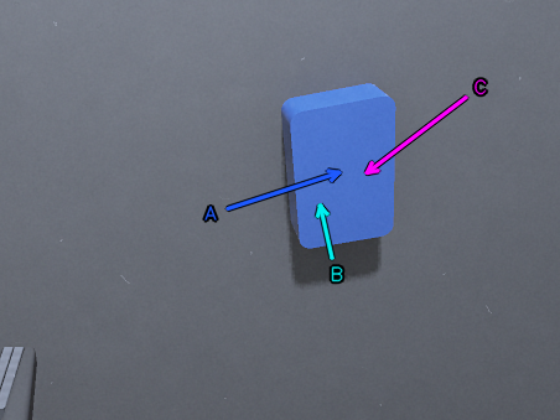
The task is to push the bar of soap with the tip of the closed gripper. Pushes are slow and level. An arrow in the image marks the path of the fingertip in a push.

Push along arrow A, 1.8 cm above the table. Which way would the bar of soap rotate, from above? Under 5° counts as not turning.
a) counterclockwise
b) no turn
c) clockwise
b
